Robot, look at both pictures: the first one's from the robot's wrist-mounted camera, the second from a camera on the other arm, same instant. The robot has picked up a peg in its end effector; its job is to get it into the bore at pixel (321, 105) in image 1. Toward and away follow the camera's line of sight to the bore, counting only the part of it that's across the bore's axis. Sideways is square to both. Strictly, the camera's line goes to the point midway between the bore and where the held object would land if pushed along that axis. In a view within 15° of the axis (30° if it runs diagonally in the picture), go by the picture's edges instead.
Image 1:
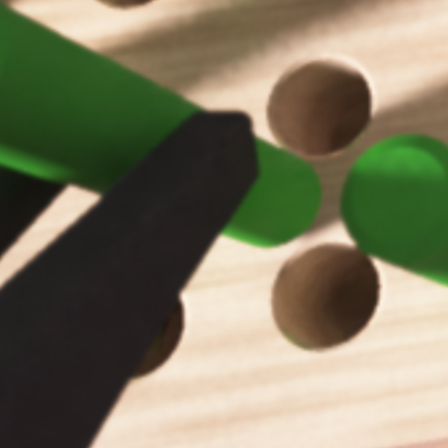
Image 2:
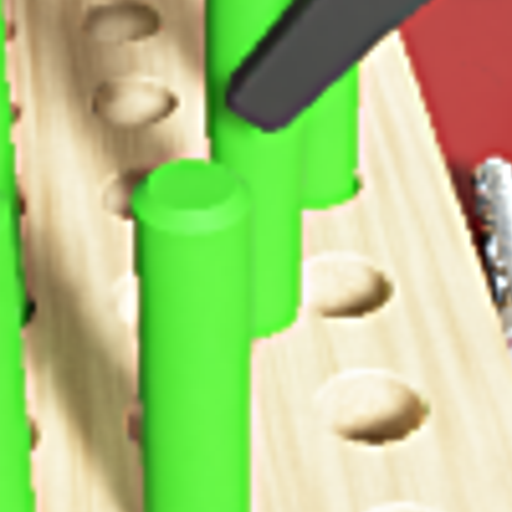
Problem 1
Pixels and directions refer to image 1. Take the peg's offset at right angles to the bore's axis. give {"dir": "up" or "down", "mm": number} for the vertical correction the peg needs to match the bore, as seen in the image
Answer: {"dir": "up", "mm": 10.7}
